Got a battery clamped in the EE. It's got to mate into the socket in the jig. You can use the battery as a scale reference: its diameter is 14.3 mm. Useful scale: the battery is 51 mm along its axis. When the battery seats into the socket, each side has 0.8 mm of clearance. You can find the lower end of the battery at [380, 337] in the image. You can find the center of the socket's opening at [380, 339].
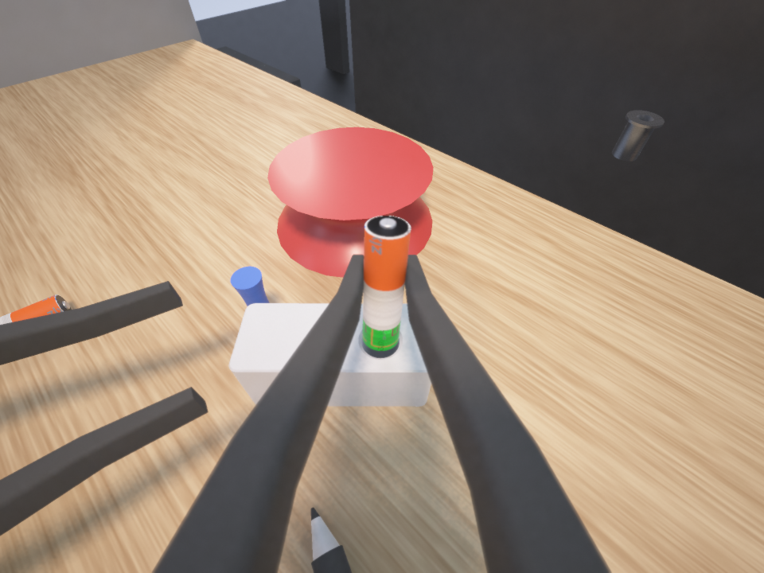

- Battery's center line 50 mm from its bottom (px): [387, 225]
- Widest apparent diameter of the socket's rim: 38 px
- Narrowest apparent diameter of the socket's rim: 33 px
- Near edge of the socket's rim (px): [380, 356]
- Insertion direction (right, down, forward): [0.00, 0.64, 0.77]
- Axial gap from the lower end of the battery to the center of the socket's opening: 0.008 m
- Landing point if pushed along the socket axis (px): [380, 347]
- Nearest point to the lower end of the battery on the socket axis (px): [380, 329]

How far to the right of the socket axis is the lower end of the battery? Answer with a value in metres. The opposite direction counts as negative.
0.000

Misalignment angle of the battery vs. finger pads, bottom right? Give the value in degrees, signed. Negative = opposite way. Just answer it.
-3

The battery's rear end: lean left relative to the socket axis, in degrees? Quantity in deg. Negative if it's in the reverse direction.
-3

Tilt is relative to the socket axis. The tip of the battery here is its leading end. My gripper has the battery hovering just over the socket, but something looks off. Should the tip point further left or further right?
Further right.

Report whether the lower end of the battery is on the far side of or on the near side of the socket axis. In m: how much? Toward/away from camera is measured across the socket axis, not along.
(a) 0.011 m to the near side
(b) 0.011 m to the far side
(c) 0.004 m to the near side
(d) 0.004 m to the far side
c

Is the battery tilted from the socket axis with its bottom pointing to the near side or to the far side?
Near side

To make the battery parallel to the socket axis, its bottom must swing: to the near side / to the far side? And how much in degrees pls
Far side, 11°
